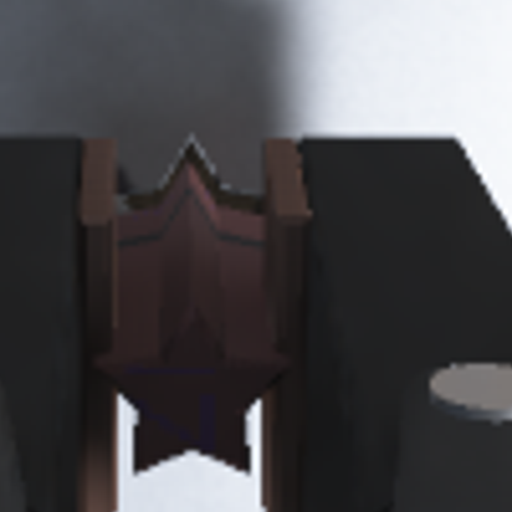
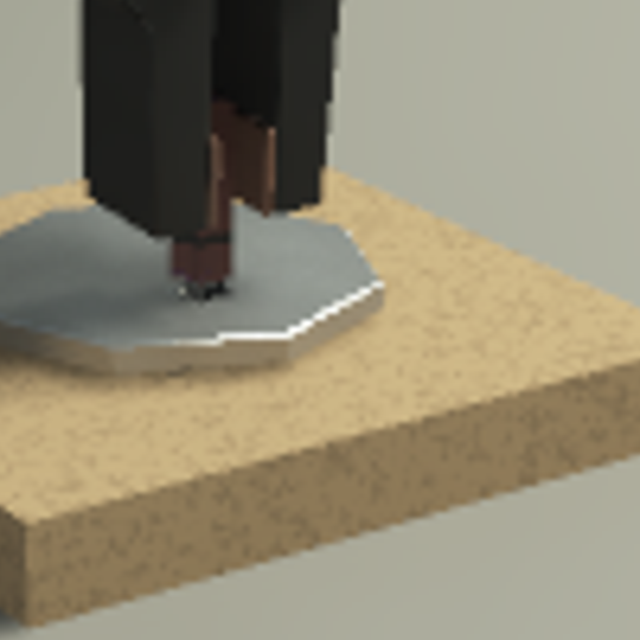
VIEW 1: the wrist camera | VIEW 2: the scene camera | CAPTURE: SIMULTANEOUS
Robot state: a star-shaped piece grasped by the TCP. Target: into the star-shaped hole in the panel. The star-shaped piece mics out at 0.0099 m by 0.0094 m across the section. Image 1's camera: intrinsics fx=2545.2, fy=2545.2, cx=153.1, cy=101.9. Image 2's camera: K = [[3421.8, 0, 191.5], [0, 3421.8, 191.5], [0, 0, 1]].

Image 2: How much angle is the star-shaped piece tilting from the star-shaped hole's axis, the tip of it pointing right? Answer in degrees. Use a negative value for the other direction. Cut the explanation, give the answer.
0

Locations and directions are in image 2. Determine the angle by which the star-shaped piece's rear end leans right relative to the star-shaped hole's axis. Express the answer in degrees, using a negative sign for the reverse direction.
0

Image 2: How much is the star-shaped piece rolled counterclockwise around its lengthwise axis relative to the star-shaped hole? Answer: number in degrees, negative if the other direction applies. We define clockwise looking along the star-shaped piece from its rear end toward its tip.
0

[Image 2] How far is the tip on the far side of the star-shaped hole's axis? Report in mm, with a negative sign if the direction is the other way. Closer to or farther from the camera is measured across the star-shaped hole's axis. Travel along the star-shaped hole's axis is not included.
0
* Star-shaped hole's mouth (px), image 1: (191, 229)
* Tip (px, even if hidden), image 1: (188, 240)
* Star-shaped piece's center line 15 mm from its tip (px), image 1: (190, 313)
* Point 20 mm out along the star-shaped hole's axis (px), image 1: (193, 326)
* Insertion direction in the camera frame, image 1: [0.01, -0.22, 0.98]
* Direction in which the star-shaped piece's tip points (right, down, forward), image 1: [0.01, -0.22, 0.97]
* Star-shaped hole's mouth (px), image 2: (202, 290)
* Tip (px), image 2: (201, 276)
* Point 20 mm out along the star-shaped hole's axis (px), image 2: (201, 169)
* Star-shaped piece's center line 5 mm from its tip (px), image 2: (201, 246)
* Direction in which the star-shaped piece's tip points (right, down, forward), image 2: [0.01, 0.95, 0.32]
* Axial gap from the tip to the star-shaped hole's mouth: 2 mm
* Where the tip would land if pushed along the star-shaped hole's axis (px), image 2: (201, 291)
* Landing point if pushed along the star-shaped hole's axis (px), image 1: (188, 229)
